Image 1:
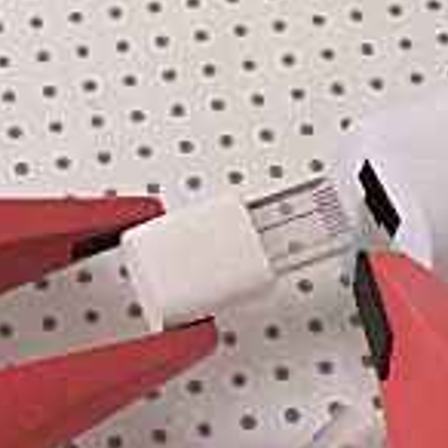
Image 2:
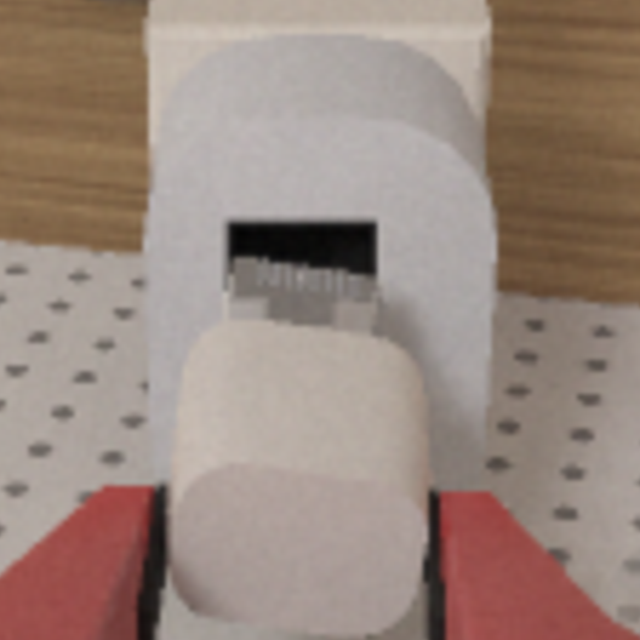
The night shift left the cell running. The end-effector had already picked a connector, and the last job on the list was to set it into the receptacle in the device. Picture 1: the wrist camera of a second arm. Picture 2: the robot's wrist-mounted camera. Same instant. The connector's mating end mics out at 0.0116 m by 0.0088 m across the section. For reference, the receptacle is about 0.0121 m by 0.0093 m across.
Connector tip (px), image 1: [338, 213]
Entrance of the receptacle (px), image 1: [379, 198]
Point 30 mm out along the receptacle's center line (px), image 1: [207, 261]
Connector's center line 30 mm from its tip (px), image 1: [164, 275]
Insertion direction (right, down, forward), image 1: [0.93, -0.33, 0.17]
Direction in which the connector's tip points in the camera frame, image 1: [0.93, -0.33, 0.15]
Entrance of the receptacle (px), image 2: [300, 261]
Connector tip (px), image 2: [301, 302]
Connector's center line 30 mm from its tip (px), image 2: [297, 519]
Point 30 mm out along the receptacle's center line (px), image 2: [303, 457]
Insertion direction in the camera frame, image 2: [0.00, -0.53, 0.85]
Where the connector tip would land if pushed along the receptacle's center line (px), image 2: [300, 261]
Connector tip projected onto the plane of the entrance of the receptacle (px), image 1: [379, 198]
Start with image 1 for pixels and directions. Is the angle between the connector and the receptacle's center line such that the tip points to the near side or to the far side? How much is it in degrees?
Near side, 1 degree
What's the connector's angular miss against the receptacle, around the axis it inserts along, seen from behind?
9 degrees clockwise
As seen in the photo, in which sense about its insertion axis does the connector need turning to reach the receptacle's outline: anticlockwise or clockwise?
anticlockwise
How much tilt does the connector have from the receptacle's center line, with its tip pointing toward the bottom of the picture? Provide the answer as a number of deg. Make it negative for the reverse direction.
0
